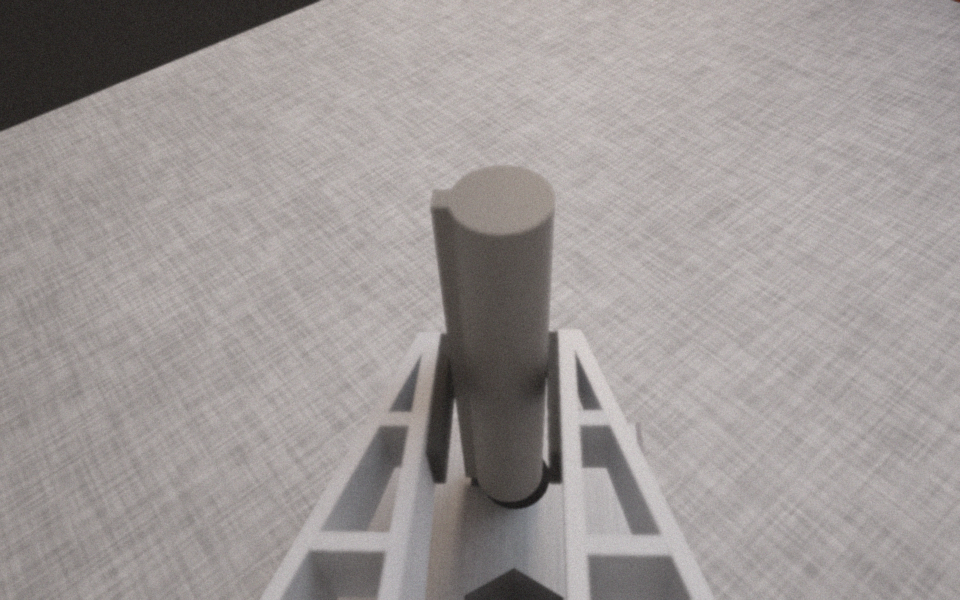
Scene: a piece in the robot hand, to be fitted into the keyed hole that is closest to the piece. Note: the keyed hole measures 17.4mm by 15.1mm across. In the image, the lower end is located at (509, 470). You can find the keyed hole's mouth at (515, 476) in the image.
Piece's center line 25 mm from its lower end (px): (507, 407)
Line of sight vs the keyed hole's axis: 27°
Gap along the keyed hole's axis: 2.3 mm
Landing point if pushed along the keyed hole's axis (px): (509, 475)

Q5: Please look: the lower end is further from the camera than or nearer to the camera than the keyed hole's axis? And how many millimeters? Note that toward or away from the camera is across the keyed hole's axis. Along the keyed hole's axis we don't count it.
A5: 0.4 mm further

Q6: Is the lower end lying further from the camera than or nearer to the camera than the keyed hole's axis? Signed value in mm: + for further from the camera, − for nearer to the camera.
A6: 0.4

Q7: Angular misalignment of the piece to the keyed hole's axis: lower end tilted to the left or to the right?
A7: Left

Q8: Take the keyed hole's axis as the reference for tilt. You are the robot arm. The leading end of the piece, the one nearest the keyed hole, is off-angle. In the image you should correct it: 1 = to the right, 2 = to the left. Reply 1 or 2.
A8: 1
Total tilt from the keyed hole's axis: 3°
